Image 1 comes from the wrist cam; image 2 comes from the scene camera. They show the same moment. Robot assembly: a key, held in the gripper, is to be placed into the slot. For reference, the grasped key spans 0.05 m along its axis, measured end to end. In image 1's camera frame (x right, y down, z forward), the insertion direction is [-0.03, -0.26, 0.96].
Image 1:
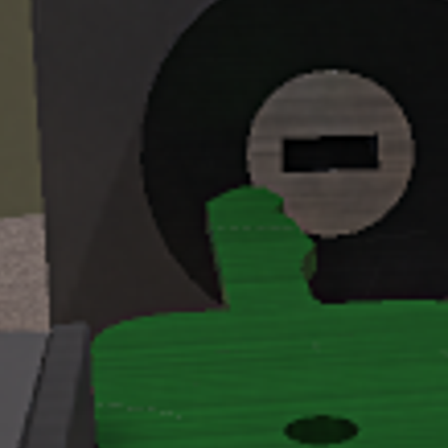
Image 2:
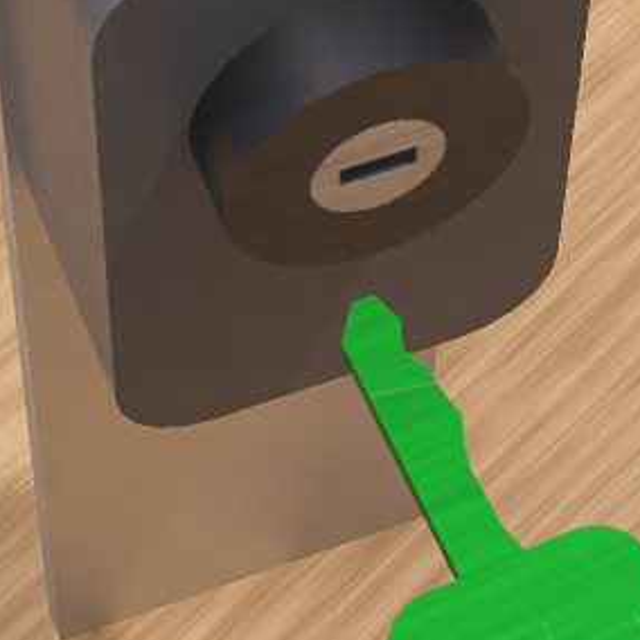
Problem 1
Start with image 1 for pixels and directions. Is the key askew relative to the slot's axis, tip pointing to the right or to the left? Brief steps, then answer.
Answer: Tip at (250, 200)
30 mm back along its center line: (293, 353)
If it were straight, that would be at (255, 289)
The difference has a component of 37.6 px to the right
At about 16.82 px/mm, that's 37.6 / 16.82 = 2.2 mm
Its back end leans asin(2.2 / 30) = 4° that way, so its tip points to the left
=> left
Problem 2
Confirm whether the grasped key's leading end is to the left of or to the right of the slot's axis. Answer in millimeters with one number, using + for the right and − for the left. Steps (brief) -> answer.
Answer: Tip at (250, 200), slot at (330, 153)
Gap along the axis ≈ 11.8 mm
Pushed straight in, it lands at (249, 173)
Its miss has a component of 81.0 px to the left
Scale that way ≈ 13.11 px/mm
Offset = 81.0 / 13.11 = 6.2 mm
=> -6.2
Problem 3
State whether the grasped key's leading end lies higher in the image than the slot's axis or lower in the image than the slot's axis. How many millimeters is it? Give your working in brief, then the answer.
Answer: Tip at (250, 200), slot at (330, 153)
Gap along the axis ≈ 11.8 mm
Pushed straight in, it lands at (249, 173)
Its miss has a component of 19.5 px toward the bottom of the picture
Scale that way ≈ 13.02 px/mm
Offset = 19.5 / 13.02 = 1.5 mm
=> lower, 1.5 mm
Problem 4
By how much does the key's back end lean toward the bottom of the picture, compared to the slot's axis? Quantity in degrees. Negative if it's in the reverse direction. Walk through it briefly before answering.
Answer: Tip at (250, 200)
30 mm back along its center line: (293, 353)
If it were straight, that would be at (255, 289)
The difference has a component of 65.6 px toward the bottom of the picture
At about 16.41 px/mm, that's 65.6 / 16.41 = 4.0 mm
Its back end leans asin(4.0 / 30) = 8° that way, so its tip points toward the top of the picture
=> 8
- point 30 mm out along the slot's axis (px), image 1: (350, 226)
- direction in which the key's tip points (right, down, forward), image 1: [-0.10, -0.39, 0.92]
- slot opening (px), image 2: (378, 166)
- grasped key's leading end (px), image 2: (361, 303)
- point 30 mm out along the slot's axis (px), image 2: (512, 447)
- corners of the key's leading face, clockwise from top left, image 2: (351, 303), (373, 294), (371, 304), (350, 312)
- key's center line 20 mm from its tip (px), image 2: (464, 505)
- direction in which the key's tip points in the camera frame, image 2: [-0.43, -0.82, 0.38]
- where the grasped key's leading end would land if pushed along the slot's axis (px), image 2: (311, 195)
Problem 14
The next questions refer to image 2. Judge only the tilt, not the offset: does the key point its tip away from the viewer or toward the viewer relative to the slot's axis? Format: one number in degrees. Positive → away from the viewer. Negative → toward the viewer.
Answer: -9
